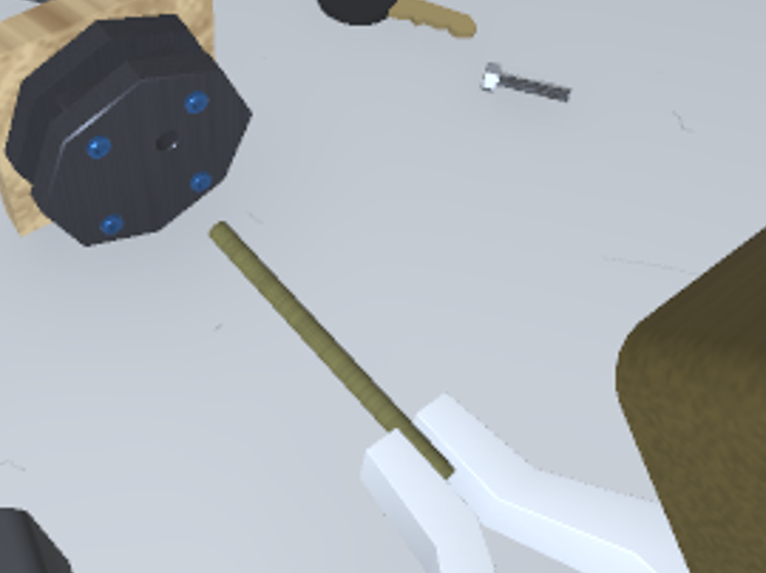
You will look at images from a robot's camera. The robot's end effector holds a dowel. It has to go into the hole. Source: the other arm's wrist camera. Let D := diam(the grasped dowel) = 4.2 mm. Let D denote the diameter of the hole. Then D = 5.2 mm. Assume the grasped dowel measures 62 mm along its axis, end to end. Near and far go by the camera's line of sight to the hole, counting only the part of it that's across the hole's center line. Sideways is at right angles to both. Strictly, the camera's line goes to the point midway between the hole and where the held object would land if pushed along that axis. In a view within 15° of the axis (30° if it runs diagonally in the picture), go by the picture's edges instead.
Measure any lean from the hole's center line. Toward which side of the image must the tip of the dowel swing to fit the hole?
Right

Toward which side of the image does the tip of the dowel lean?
Left

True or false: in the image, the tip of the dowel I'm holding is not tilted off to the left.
False

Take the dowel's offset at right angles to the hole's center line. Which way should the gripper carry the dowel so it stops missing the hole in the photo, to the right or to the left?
It should carry it to the right.

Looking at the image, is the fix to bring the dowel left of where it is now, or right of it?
The fix is to bring it right.
